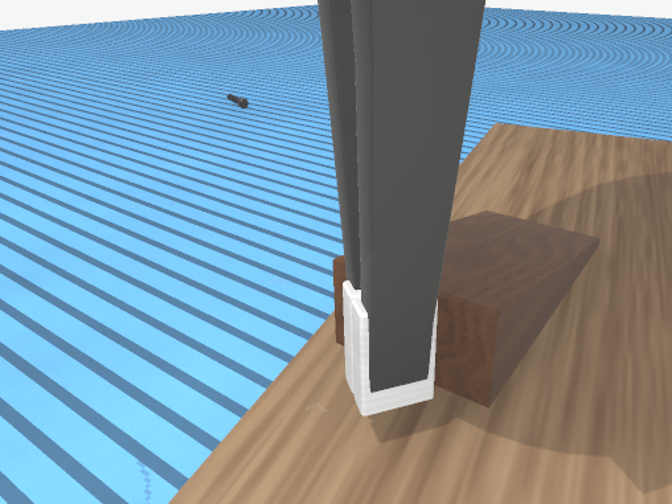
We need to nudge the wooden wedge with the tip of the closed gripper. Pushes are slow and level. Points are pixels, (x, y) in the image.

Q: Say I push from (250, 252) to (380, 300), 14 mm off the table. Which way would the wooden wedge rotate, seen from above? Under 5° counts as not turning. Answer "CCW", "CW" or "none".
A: CCW
